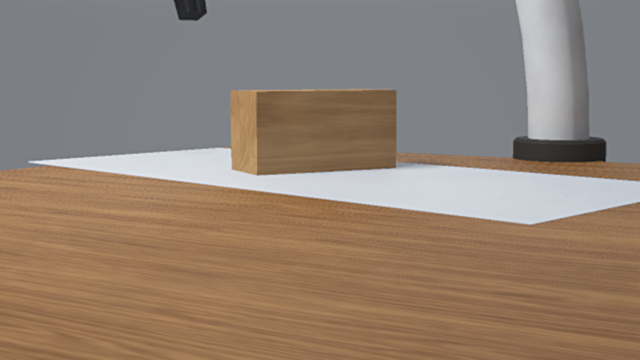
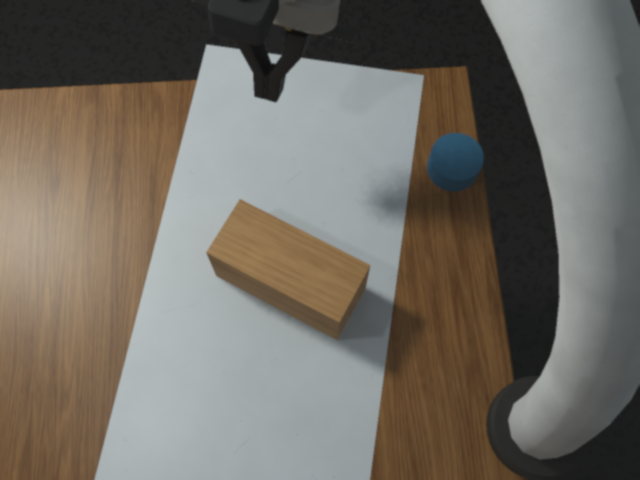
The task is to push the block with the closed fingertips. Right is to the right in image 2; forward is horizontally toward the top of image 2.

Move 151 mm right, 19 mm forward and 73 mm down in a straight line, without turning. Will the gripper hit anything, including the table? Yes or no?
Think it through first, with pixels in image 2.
Path of the gripper's tip: (268, 92) to (432, 116)
Height above the table: 137 mm to 64 mm
Nothing is in the way.
Answer: No
